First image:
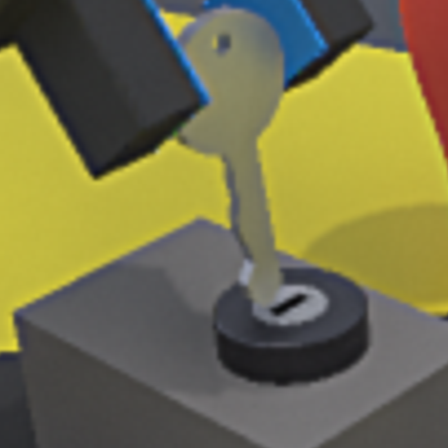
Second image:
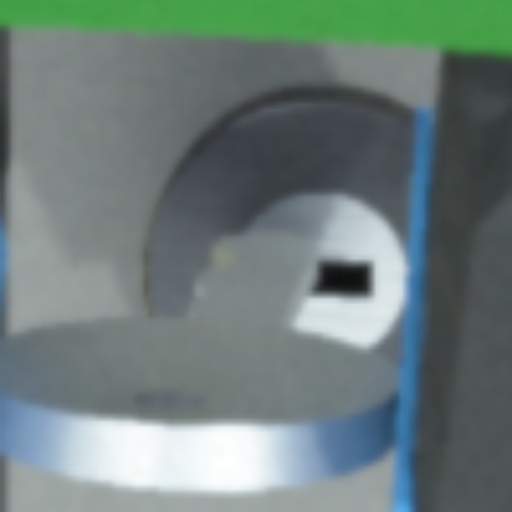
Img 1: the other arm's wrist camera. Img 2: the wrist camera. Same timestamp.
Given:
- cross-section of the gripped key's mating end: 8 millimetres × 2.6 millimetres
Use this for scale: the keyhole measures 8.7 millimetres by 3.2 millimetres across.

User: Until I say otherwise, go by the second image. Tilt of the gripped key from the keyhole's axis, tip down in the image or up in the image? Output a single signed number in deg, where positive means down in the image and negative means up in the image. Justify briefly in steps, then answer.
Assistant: Tip at [272, 248]
50 mm back along its center line: [175, 415]
If it were straight, that would be at [216, 450]
The difference has a component of 33.8 px up in the image
At about 16.08 px/mm, that's 33.8 / 16.08 = 2.1 mm
Its rear end leans asin(2.1 / 50) = 2° that way, so its tip points down in the image
=> 2
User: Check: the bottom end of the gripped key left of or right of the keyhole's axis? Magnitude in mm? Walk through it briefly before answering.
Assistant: Tip at [272, 248], keyhole at [319, 277]
Gap along the axis ≈ 1.3 mm
Pushed straight in, it lands at [273, 244]
Its miss has a component of 46.6 px left
Scale that way ≈ 12.38 px/mm
Offset = 46.6 / 12.38 = 3.8 mm
=> 3.8 mm left
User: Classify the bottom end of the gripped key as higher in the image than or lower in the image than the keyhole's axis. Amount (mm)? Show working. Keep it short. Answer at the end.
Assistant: Tip at [272, 248], keyhole at [319, 277]
Gap along the axis ≈ 1.3 mm
Pushed straight in, it lands at [273, 244]
Its miss has a component of 32.3 px up in the image
Scale that way ≈ 11.98 px/mm
Offset = 32.3 / 11.98 = 2.7 mm
=> 2.7 mm higher
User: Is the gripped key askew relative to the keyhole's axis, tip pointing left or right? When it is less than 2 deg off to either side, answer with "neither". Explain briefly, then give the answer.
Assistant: Tip at [272, 248]
50 mm back along its center line: [175, 415]
If it were straight, that would be at [216, 450]
The difference has a component of 41.4 px left
At about 16.89 px/mm, that's 41.4 / 16.89 = 2.5 mm
Its rear end leans asin(2.5 / 50) = 3° that way, so its tip points right
=> Right
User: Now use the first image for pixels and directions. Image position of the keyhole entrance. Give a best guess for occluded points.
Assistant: [289, 304]
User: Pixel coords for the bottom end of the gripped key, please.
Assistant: [264, 302]
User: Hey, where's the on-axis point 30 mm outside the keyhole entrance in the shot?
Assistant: [274, 161]
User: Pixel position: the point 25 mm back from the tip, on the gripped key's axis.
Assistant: [242, 185]
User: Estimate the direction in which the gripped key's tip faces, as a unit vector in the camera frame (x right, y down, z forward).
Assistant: [0.14, 0.90, 0.41]
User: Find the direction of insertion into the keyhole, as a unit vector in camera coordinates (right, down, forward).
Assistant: [0.08, 0.91, 0.41]
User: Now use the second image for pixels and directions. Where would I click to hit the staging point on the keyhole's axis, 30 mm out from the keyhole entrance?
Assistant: [299, 387]
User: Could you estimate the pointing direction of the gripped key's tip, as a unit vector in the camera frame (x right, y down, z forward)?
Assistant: [0.12, -0.33, 0.94]
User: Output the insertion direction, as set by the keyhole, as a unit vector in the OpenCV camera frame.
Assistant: [0.07, -0.37, 0.93]
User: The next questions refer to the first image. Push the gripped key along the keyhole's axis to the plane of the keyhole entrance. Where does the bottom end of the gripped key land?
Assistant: [265, 308]
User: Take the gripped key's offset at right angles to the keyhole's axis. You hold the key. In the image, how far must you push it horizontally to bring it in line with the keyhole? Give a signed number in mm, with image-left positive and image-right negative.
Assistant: -4.6 mm
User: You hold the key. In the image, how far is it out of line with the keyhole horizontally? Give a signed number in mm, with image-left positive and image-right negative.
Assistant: +4.6 mm
